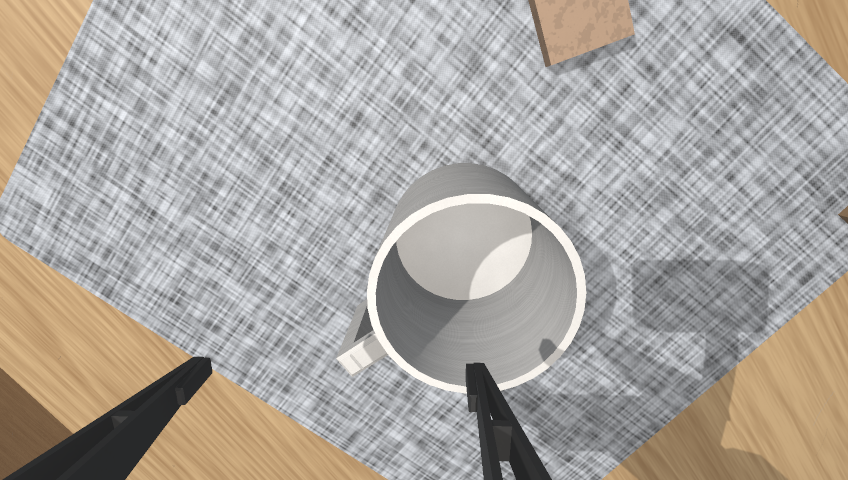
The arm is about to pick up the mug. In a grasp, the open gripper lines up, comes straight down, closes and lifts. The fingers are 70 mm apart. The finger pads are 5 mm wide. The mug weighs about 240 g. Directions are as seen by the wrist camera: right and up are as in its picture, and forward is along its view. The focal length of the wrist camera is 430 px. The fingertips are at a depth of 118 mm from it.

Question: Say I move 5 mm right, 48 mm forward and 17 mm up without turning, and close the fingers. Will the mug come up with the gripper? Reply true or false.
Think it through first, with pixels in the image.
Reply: Open fingertips: (285, 285) and (465, 288)
Their height above the table: 93 mm
Way in: clear.
Between the pads: nothing. They close 4 mm short of it.
Answer: false

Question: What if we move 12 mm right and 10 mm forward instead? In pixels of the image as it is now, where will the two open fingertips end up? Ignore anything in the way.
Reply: (268, 354) and (502, 359)

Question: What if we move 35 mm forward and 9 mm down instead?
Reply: (260, 362) and (455, 366)

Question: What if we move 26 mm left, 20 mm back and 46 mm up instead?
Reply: (55, 190) and (357, 193)

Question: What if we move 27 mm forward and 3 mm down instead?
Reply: (251, 350) and (457, 355)
